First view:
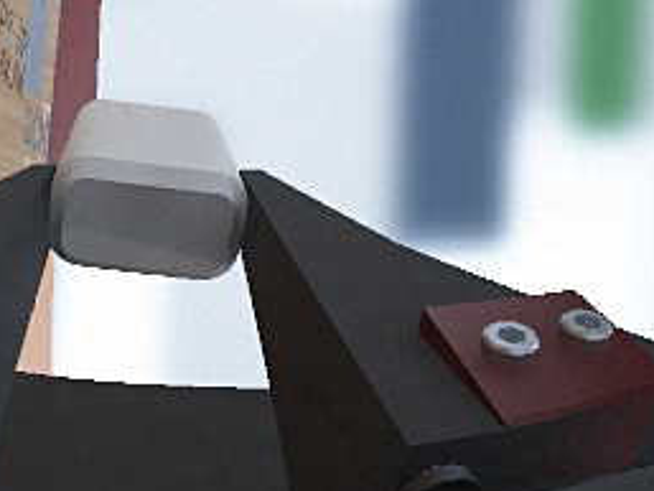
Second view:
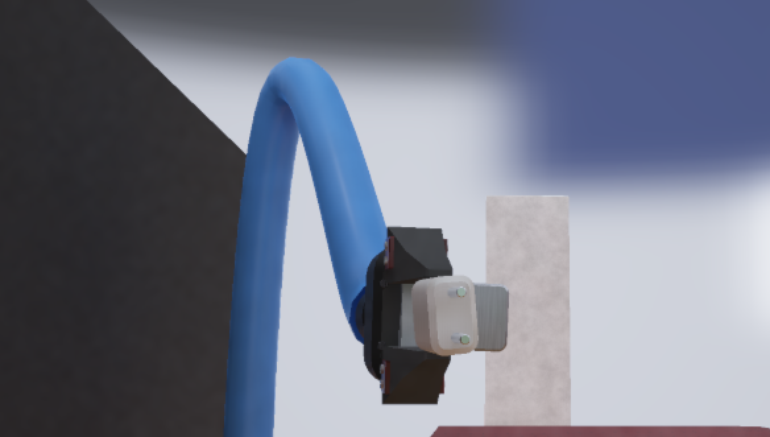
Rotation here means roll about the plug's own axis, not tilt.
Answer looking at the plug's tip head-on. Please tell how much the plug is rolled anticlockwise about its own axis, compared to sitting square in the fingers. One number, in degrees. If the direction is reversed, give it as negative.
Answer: 6
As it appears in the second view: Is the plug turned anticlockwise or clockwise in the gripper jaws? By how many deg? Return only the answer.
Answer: anticlockwise, 6°
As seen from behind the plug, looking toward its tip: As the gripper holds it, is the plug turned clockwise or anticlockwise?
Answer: clockwise
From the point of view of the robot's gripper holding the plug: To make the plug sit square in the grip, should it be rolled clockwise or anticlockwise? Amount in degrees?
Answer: anticlockwise, 6°
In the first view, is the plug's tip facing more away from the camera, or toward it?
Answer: away
